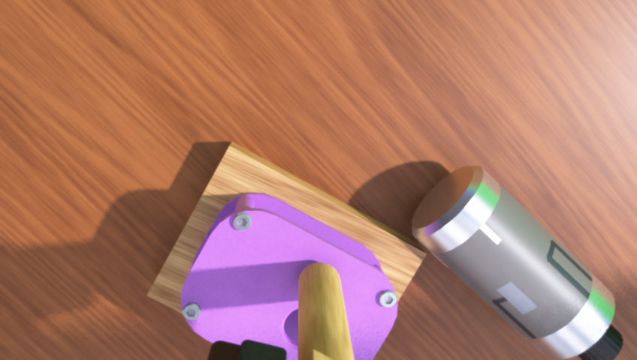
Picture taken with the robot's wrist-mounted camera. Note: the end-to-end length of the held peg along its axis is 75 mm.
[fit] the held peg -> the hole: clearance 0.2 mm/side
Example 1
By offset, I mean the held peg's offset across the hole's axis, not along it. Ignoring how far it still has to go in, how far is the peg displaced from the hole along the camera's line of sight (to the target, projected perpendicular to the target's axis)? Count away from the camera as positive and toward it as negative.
-13.1 mm
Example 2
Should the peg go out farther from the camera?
Yes
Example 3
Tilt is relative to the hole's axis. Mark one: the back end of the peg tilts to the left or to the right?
left
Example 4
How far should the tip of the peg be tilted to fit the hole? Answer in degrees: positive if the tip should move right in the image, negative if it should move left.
-2.9°
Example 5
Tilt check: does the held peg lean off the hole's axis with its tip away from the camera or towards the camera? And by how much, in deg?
1.6 degrees towards
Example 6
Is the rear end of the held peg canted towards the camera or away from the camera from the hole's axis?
Away
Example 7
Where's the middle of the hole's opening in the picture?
(304, 328)
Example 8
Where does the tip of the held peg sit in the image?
(319, 282)
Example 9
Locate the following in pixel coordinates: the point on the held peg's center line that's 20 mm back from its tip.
(322, 313)
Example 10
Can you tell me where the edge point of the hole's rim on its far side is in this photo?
(308, 348)
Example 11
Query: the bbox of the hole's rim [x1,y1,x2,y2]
[283, 308, 325, 348]
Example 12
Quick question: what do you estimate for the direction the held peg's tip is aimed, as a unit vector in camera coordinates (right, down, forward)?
[-0.03, -0.20, 0.98]
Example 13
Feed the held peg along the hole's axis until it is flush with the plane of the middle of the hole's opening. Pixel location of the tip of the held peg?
(318, 279)
